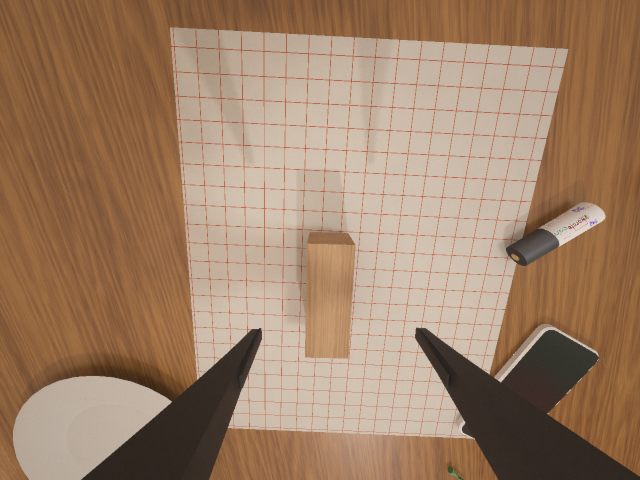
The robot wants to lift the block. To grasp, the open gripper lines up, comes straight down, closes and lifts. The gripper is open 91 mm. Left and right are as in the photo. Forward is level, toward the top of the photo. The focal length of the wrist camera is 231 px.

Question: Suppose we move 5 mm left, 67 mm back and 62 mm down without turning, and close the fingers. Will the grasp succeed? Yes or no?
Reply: No
